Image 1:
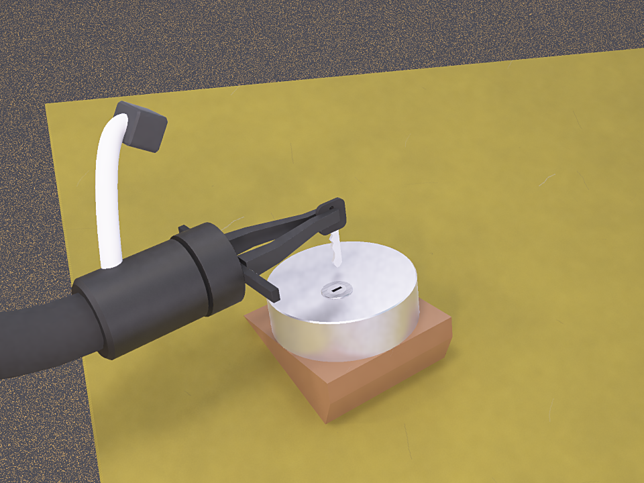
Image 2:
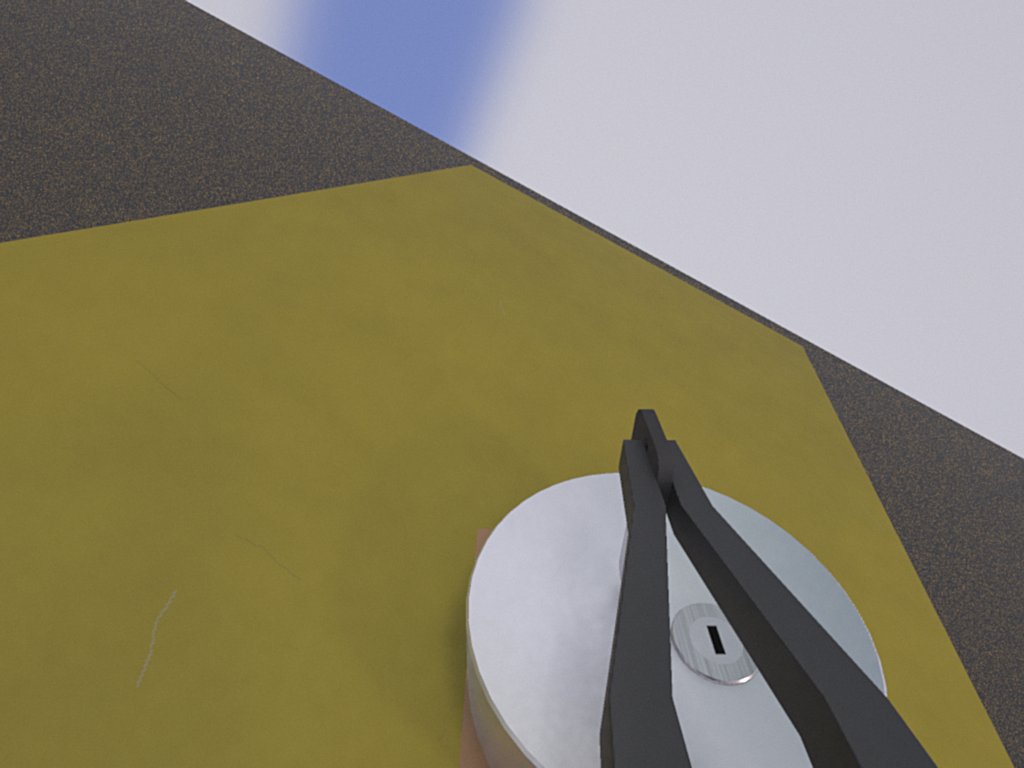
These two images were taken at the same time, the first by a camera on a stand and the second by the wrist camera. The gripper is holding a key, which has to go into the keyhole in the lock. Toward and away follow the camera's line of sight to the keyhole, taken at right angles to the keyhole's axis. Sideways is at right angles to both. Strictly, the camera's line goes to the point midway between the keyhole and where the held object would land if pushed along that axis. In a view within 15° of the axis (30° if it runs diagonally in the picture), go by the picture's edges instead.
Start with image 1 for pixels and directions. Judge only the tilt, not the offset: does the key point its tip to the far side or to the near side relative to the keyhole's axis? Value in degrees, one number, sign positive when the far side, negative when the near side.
0

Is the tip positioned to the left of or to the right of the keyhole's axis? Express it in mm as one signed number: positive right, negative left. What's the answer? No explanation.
2.5

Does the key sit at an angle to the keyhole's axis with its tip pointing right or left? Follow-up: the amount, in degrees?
0 degrees

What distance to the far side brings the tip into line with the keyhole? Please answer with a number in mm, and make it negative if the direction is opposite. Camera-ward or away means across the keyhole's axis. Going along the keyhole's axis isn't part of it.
-28.8

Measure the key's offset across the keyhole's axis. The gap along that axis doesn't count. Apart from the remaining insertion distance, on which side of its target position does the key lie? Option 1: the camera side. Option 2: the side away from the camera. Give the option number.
2
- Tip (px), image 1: (337, 266)
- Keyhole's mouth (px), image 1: (336, 289)
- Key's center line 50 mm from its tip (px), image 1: (330, 209)
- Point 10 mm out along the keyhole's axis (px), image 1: (335, 278)
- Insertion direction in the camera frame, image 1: [0.11, 0.87, 0.48]
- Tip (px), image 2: (624, 578)
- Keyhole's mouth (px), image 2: (715, 639)
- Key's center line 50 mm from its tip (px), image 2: (651, 451)
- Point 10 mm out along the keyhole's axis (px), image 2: (724, 617)
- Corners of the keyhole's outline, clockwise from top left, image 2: (706, 625), (716, 625), (726, 654), (715, 654)
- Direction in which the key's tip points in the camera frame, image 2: [-0.02, 0.84, 0.54]
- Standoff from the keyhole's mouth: 2.7 mm
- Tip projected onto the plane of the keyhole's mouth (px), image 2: (622, 584)
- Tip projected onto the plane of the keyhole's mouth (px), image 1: (337, 269)
